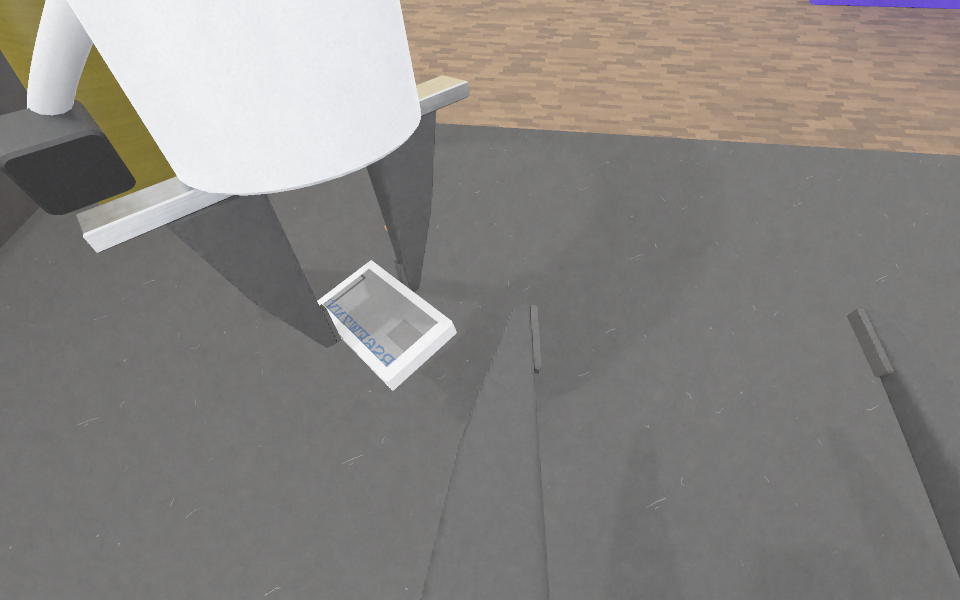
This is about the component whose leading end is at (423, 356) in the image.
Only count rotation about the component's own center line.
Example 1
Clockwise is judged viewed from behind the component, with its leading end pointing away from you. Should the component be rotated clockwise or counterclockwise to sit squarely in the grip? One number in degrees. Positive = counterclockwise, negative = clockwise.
9.0

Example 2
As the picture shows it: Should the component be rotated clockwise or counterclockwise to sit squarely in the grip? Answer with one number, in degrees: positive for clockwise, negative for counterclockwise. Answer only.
9.0

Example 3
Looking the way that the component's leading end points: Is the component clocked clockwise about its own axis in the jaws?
yes

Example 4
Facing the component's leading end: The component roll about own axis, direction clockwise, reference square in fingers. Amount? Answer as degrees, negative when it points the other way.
-9.0
